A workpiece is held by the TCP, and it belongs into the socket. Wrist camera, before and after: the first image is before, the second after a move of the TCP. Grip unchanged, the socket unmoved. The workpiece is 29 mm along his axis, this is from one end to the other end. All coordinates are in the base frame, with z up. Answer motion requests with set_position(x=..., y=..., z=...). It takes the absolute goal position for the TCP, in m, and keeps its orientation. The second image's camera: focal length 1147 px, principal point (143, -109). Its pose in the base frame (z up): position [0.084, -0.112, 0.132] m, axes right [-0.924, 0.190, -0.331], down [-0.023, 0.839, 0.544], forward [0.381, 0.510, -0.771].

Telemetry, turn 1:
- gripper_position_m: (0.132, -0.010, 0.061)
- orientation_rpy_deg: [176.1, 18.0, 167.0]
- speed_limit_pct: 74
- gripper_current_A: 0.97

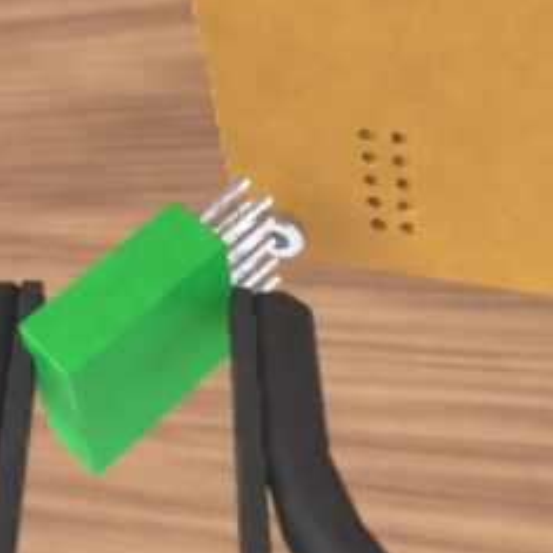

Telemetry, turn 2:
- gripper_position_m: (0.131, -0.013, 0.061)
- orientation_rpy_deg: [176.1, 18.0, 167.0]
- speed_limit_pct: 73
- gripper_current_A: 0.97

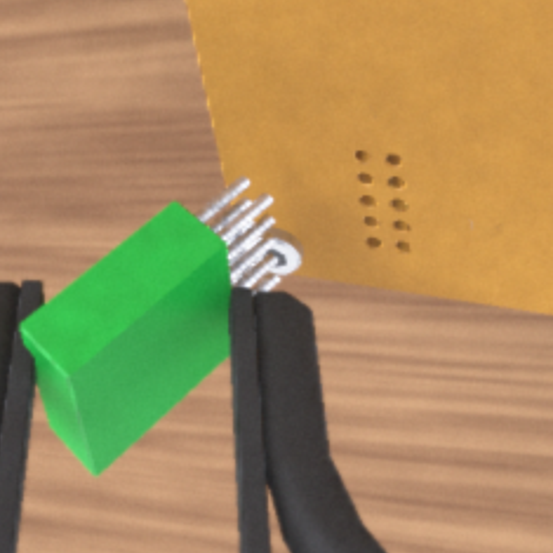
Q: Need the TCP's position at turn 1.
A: (0.132, -0.010, 0.061)
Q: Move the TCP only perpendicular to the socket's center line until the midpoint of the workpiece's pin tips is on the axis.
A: set_position(x=0.118, y=-0.013, z=0.061)
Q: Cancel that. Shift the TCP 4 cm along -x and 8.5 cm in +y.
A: set_position(x=0.091, y=0.072, z=0.061)
